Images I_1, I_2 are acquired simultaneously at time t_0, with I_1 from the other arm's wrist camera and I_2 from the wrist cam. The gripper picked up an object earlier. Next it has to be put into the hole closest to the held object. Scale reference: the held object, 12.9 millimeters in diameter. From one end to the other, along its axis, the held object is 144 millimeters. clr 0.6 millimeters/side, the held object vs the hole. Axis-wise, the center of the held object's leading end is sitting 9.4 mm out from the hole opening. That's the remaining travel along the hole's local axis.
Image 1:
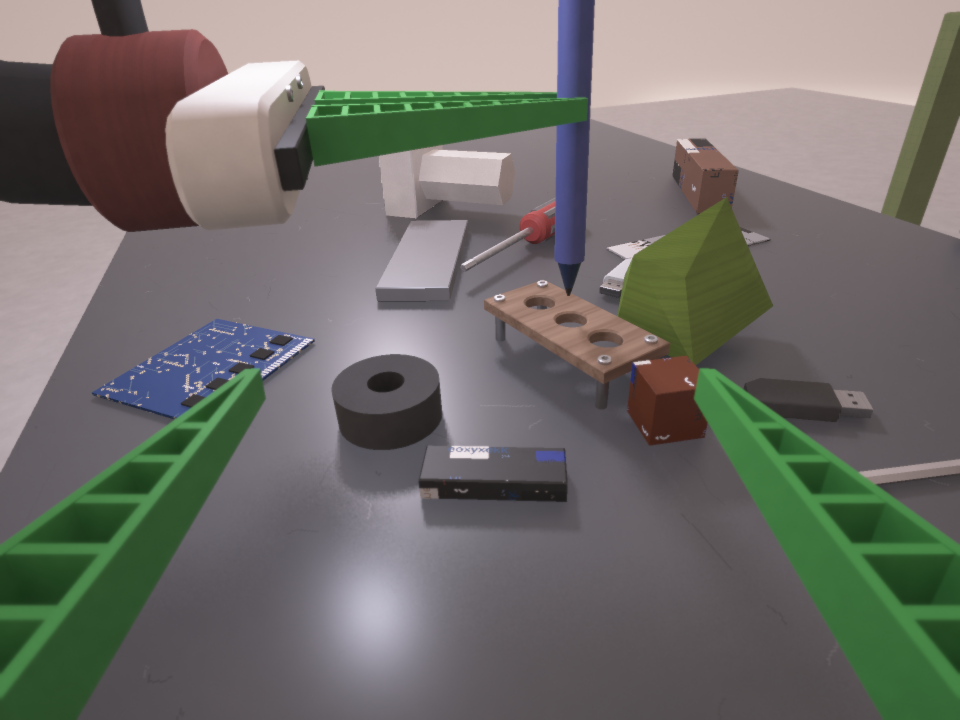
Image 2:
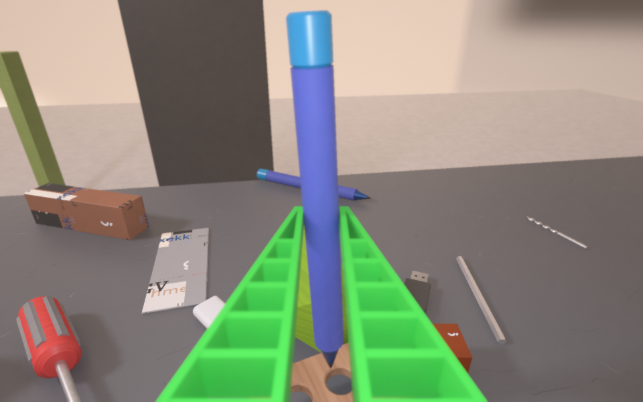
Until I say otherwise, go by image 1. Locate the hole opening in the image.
(571,318)

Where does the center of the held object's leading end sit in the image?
(568,295)

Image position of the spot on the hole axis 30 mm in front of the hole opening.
(574,255)

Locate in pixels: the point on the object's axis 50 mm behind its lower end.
(571,181)

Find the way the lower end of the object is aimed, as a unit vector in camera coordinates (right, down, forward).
[0.05, 0.88, 0.48]

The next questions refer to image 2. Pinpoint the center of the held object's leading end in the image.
(330,366)

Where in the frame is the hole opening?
(340,379)

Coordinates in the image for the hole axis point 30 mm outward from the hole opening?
(342,333)

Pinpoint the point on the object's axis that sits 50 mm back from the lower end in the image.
(325,280)

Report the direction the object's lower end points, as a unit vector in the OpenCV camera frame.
[0.05, 0.89, 0.45]

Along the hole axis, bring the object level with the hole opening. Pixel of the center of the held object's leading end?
(330,380)

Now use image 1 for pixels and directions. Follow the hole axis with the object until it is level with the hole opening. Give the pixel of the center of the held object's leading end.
(567,314)

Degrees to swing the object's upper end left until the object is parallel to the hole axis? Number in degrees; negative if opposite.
-0.8

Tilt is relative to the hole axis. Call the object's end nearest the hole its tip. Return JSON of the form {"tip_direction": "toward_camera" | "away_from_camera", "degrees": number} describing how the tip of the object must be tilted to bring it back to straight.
{"tip_direction": "away_from_camera", "degrees": 3.0}

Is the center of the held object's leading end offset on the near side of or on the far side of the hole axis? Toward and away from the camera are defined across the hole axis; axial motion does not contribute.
far side

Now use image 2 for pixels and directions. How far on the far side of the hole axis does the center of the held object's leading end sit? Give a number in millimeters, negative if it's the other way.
-0.5

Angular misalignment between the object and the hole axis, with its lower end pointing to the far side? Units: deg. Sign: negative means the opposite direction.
0.0
